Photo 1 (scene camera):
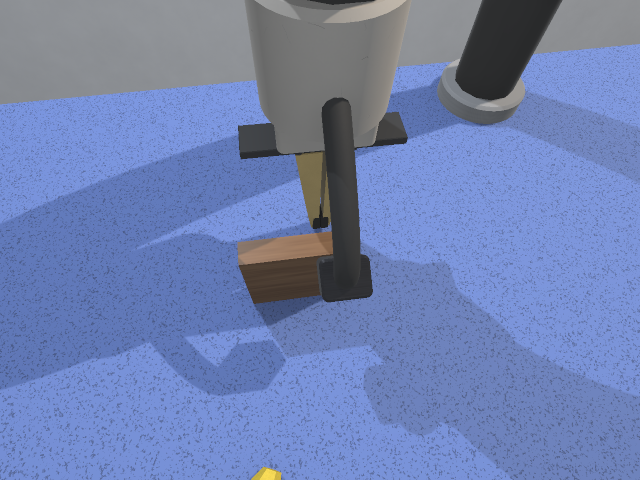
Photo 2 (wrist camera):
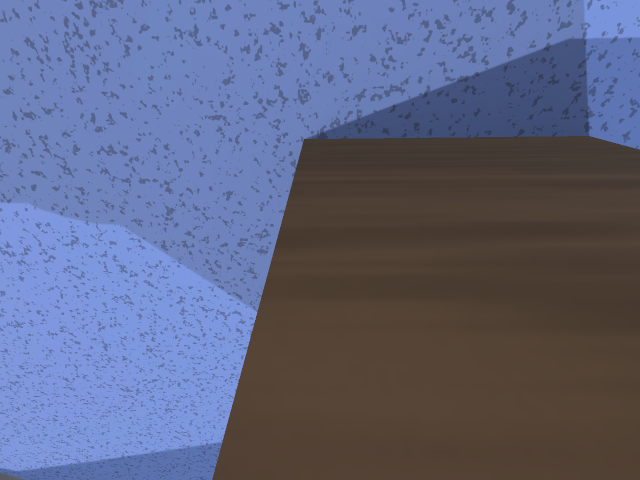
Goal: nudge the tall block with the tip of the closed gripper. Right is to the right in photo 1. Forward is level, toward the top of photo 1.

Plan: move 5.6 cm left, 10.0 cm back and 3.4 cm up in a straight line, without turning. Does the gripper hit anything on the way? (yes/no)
yes
